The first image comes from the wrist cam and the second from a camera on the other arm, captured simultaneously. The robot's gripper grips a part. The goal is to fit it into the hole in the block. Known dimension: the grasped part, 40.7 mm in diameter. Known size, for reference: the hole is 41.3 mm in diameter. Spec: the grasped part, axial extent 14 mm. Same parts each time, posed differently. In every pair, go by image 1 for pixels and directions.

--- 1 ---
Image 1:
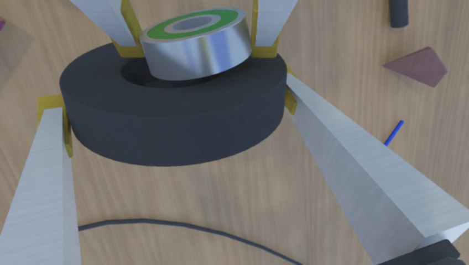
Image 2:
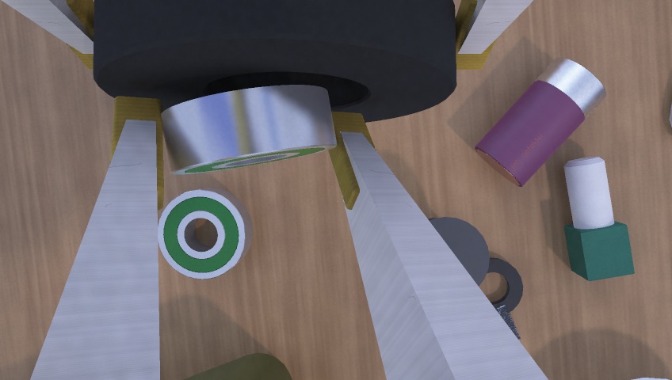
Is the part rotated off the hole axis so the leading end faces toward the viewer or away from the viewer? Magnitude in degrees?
2.1° toward
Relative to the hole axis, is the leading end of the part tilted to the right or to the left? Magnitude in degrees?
10.2° right
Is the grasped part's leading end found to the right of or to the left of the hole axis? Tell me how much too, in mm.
10.7 mm right
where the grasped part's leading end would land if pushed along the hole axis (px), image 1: [201, 67]
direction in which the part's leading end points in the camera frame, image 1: [0.18, 0.84, 0.52]

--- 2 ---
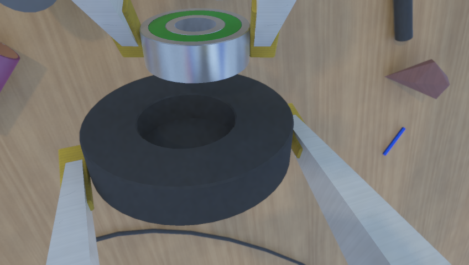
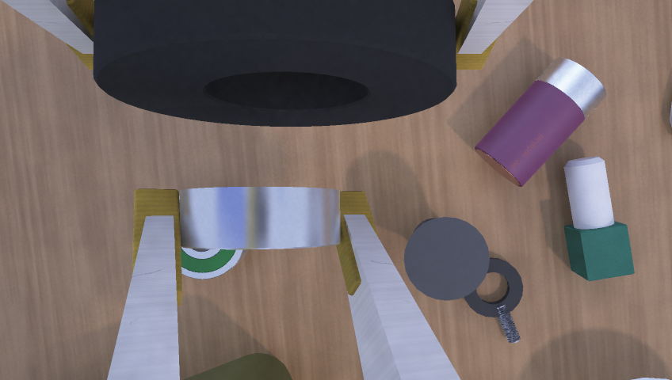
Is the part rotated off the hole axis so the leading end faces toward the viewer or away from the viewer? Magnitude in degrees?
0.0°
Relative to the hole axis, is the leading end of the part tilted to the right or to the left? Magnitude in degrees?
0.0°
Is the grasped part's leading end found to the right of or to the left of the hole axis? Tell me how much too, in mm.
6.6 mm right
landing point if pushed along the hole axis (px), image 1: [201, 111]
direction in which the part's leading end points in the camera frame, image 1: [0.00, 0.81, 0.58]

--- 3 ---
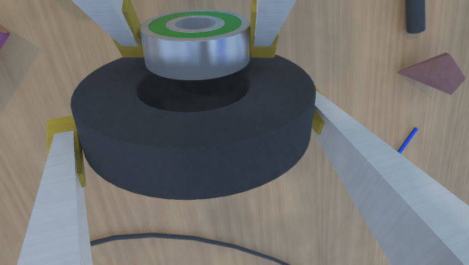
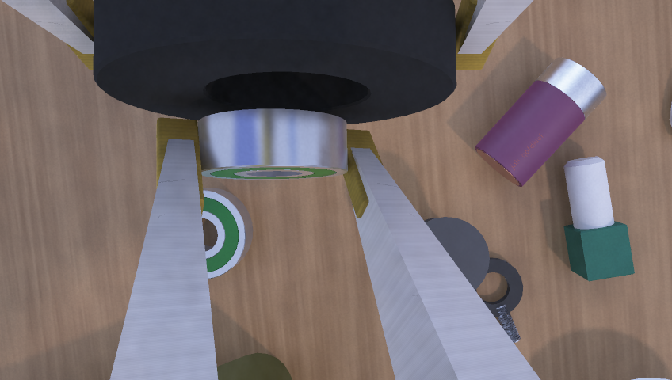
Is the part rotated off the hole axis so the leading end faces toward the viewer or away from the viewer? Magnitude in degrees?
0.5° away
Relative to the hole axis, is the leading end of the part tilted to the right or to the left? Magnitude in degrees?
0.7° right
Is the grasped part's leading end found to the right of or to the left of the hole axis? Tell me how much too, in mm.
2.4 mm right
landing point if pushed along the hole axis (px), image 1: [199, 71]
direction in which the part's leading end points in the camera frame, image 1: [0.01, 0.84, 0.54]

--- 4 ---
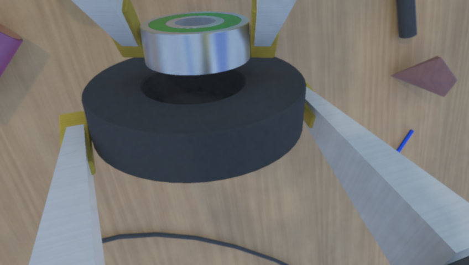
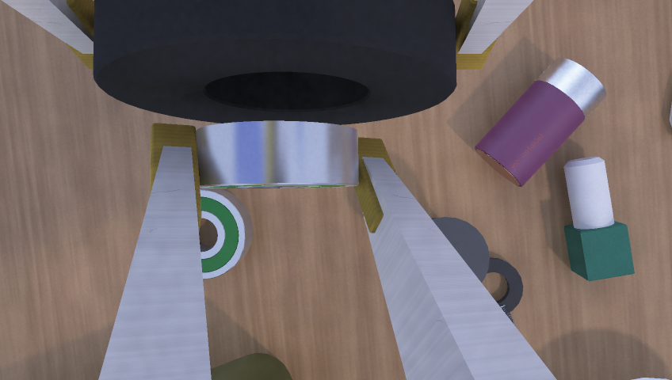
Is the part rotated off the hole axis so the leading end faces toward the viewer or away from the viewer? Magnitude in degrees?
1.9° toward
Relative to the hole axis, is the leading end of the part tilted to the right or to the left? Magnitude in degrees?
0.8° right
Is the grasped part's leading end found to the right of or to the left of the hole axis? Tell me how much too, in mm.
2.6 mm right
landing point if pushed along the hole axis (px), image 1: [200, 81]
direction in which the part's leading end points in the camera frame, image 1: [0.03, 0.88, 0.48]

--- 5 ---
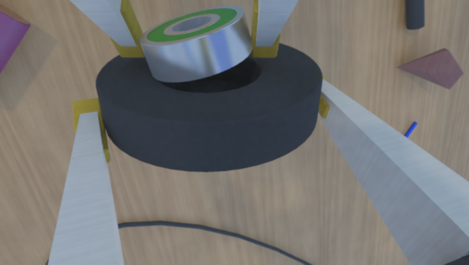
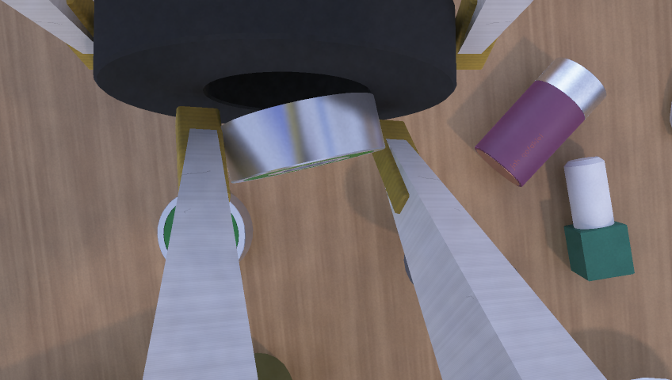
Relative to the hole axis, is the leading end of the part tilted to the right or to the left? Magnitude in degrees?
13.2° right
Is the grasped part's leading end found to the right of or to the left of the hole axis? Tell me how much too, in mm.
2.3 mm left
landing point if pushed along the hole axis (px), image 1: [202, 69]
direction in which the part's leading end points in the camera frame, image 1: [0.23, 0.82, 0.52]

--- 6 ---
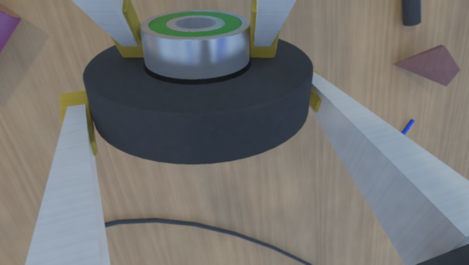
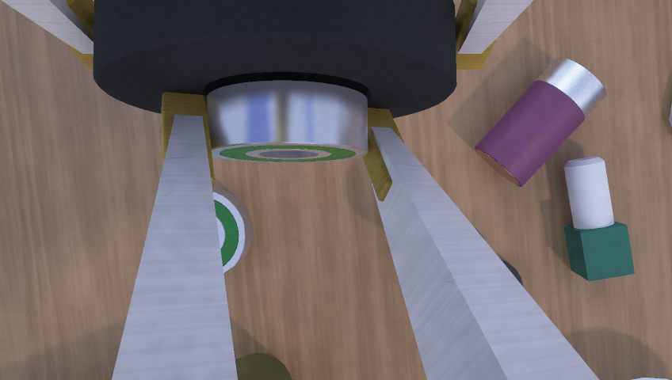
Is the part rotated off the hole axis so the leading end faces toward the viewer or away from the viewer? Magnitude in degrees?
0.0°
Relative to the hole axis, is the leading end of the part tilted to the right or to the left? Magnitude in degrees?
0.0°
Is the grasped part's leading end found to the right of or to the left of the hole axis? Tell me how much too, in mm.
0.0 mm
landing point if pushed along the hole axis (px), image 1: [198, 62]
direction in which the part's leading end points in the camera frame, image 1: [0.00, 0.85, 0.53]
